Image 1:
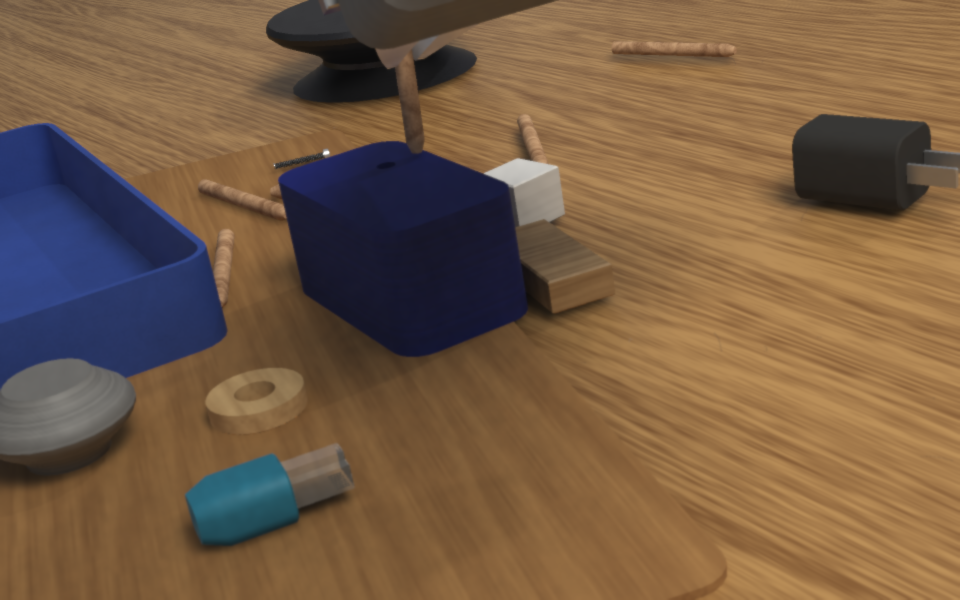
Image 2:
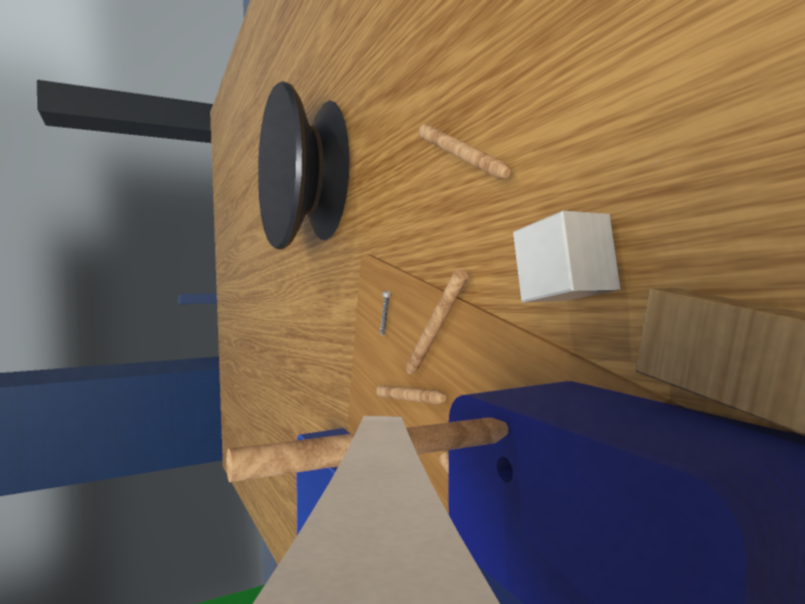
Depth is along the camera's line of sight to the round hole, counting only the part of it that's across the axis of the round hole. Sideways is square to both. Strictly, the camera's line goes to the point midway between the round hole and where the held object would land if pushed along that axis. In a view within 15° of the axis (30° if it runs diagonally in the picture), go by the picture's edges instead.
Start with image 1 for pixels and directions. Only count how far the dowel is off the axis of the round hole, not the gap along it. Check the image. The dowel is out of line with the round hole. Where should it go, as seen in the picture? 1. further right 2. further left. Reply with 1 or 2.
2

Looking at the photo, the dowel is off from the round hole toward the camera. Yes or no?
No

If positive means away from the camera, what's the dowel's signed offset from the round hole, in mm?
+3.3 mm

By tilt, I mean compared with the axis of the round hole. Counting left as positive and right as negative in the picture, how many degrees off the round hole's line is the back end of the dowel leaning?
-2°

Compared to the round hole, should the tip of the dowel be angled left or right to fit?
Right.

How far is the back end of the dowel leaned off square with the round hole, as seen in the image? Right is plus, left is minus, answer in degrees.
2°
